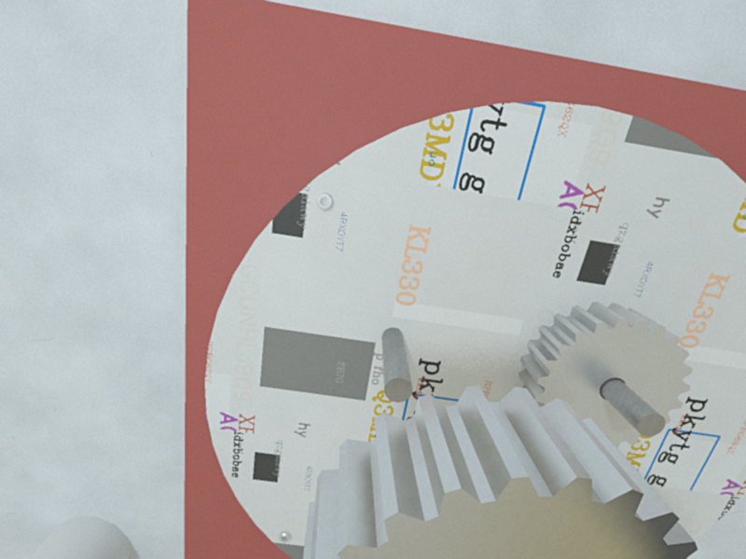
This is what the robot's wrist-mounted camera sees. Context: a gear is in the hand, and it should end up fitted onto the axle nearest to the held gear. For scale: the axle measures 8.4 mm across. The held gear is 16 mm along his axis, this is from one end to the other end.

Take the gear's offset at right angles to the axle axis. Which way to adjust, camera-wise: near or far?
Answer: Far.
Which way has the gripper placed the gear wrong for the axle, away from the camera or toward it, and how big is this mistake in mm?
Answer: Toward the camera, 3 mm.
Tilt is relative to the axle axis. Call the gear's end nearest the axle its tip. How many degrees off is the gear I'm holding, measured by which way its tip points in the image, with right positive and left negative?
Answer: -3°
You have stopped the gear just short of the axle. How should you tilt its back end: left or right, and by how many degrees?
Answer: Left, 3°
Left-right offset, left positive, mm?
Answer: -9 mm
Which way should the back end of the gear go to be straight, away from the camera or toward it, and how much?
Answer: Toward the camera, 4 degrees.
